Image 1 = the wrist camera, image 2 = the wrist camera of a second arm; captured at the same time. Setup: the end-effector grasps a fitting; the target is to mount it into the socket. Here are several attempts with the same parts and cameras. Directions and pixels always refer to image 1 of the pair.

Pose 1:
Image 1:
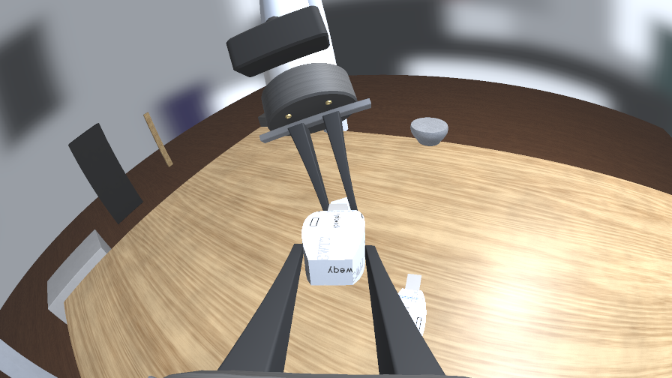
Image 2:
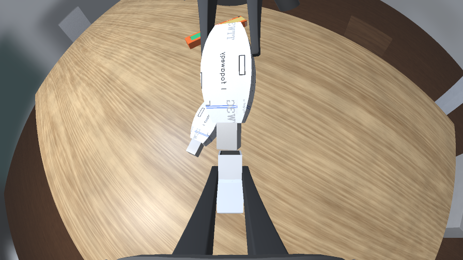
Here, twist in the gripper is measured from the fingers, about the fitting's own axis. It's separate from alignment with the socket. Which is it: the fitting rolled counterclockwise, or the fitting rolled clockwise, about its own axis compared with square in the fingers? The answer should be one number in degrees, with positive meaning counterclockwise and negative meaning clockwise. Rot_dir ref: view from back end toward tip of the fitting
4

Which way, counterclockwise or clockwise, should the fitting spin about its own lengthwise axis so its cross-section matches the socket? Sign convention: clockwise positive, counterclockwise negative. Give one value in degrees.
-15
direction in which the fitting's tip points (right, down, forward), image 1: [0.06, -0.20, 0.98]

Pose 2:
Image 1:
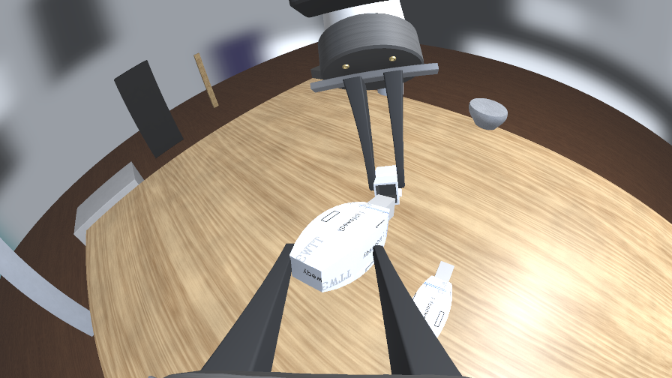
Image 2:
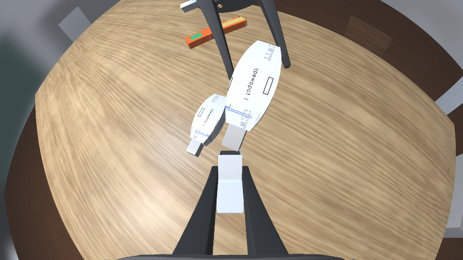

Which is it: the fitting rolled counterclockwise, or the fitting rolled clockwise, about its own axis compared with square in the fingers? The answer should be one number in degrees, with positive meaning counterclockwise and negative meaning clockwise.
2

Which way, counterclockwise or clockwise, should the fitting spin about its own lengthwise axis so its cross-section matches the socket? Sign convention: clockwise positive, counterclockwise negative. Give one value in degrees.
-11
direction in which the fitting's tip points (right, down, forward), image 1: [0.58, -0.31, 0.76]

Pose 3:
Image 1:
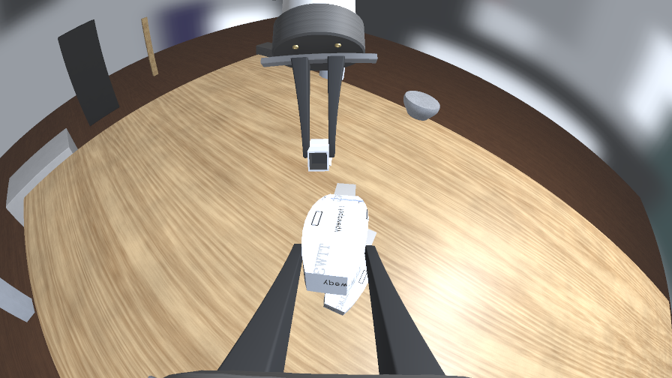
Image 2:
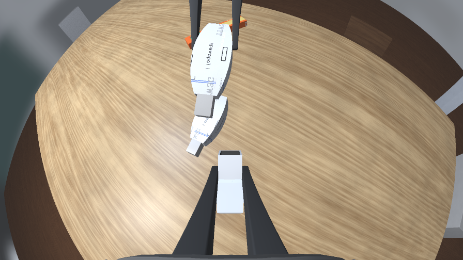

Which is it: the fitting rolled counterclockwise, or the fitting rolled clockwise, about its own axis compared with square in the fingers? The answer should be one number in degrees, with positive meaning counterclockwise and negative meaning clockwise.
0

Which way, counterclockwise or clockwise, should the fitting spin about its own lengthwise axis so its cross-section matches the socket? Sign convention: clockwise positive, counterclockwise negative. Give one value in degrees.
-2
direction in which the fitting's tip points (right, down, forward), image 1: [0.15, -0.46, 0.88]

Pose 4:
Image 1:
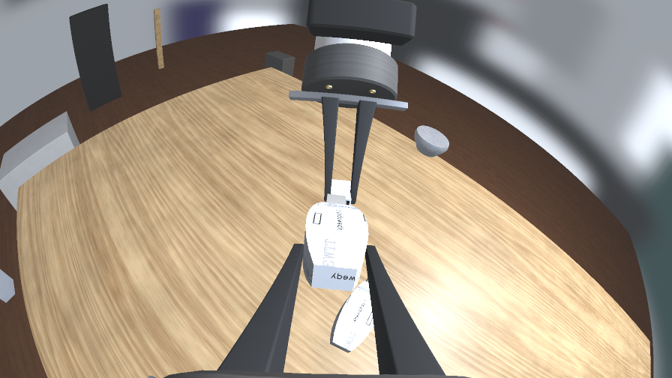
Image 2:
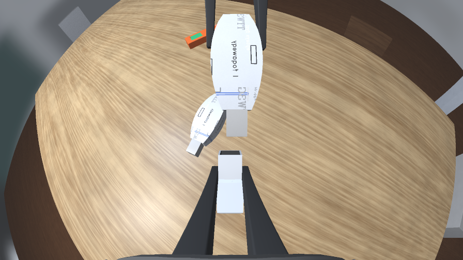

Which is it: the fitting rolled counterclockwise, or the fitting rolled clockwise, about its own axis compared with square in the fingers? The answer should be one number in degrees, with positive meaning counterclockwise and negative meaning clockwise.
-6

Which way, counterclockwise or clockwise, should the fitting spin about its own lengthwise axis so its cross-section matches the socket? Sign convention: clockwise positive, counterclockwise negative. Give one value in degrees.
-2
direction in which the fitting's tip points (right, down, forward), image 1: [0.01, -0.32, 0.95]

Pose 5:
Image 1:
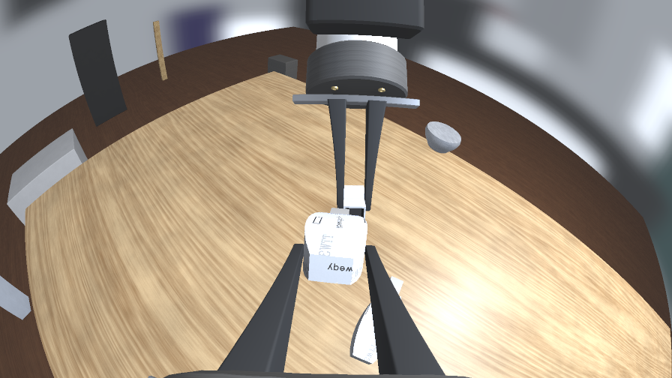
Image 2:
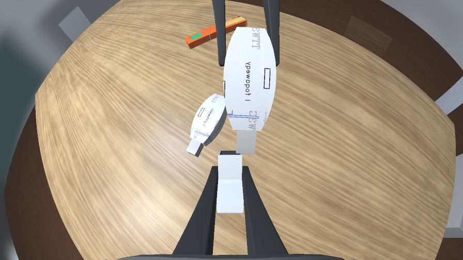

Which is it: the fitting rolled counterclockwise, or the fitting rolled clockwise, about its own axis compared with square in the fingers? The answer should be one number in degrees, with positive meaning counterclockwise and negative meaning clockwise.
-3

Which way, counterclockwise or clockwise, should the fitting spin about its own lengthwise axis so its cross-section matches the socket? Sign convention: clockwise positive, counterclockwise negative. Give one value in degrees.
-3
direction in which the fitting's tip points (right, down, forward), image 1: [0.07, -0.14, 0.99]
